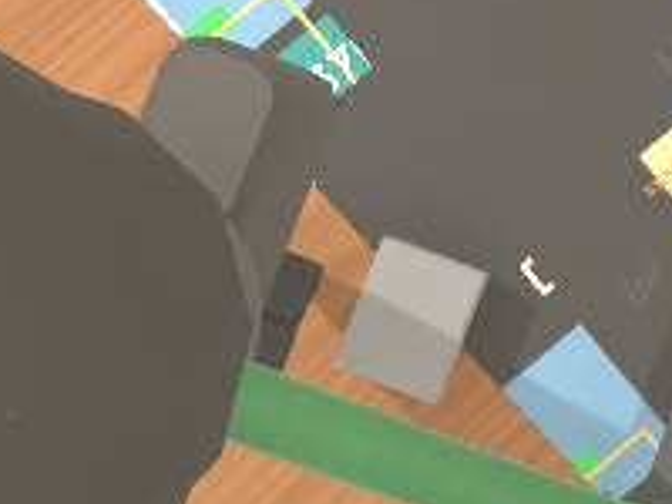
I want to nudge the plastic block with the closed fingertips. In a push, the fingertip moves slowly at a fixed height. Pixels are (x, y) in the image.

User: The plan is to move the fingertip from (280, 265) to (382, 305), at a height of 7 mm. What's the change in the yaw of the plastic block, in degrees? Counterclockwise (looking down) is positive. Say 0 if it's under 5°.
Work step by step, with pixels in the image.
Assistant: In the image, it goes mostly right.
The center of mass is at (412, 318).
The push's line passes through the center of mass.
Pushing right, through the center of mass, slides it with almost no turn.
Answer: 0
